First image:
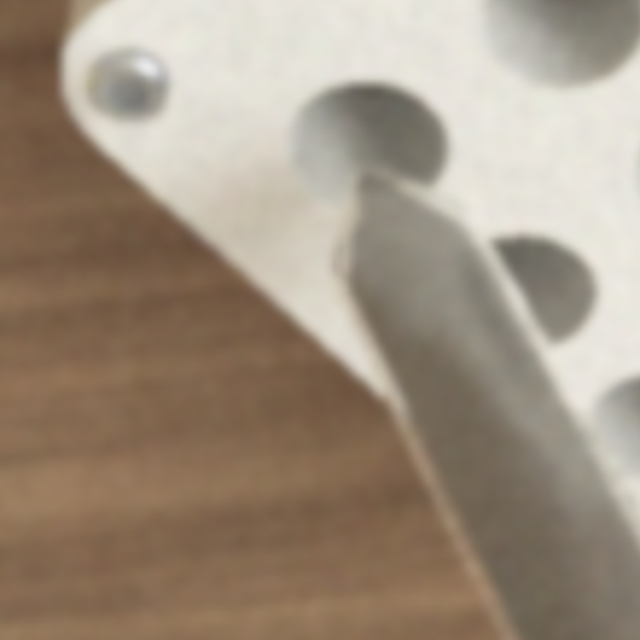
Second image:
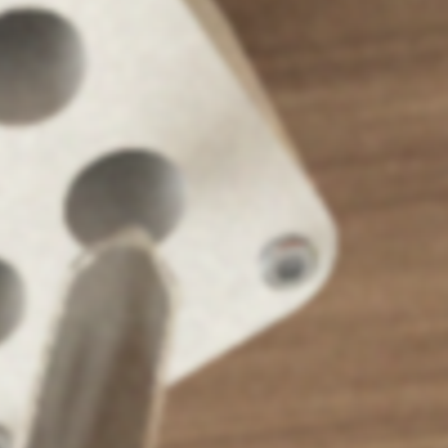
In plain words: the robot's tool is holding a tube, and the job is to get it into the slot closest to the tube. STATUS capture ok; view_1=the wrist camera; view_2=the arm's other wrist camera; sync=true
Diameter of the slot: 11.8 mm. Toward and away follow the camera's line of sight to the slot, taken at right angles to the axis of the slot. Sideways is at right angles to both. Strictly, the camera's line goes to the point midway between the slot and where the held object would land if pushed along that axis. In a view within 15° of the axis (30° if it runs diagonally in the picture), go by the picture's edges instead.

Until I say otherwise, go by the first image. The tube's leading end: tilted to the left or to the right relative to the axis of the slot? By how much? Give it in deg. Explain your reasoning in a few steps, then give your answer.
Leading end at [366, 180]
30 mm back along its center line: [509, 451]
If it were straight, that would be at [359, 483]
The difference has a component of 148.3 px to the right
At about 16.38 px/mm, that's 148.3 / 16.38 = 9.1 mm
Its back end leans asin(9.1 / 30) = 18° that way, so its leading end points to the left
Answer: 18° left

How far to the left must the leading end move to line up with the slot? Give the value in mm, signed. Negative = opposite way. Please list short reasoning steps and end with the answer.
Leading end at [366, 180], slot at [367, 148]
Gap along the axis ≈ 4.7 mm
Pushed straight in, it lands at [367, 139]
Its miss has a component of 0.3 px to the right
Scale that way ≈ 14.16 px/mm
Offset = 0.3 / 14.16 = 0.0 mm
Answer: 0.0

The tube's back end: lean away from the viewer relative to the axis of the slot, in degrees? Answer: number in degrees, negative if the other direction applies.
-3

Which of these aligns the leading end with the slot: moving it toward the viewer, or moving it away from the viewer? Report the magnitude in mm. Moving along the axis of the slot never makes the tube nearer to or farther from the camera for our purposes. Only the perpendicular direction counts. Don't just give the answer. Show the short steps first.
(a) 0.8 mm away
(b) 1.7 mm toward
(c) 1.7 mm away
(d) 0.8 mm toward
The first image: leading end at [366, 180], slot at [367, 148]
The second image: leading end at [133, 237], slot at [125, 203]
Let g be the gap along the axis, d the offset away from the first image's camera, and s the offset to the right in the first image
s ≈ 0.0 mm
In the first image it looks 2.2 mm out along the axis: 0.6 g + 0.8 d = 2.2
In the second image it looks 3.1 mm out along the axis: 0.54 g - 0.75 d - 0.39 s = 3.1
Solving: g = 4.7 mm, d = -0.8 mm
Answer: a
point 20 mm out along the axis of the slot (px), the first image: [363, 334]
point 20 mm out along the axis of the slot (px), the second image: [169, 323]
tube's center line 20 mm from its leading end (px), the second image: [103, 364]
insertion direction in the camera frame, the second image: [-0.05, -0.60, 0.80]
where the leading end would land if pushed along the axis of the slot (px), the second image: [123, 211]
